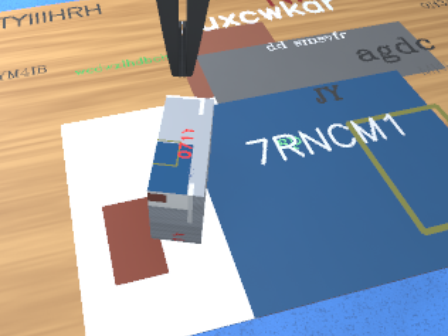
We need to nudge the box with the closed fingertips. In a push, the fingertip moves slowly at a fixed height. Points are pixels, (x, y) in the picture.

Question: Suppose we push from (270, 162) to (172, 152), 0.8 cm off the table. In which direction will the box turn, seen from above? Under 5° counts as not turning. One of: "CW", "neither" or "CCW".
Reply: CCW
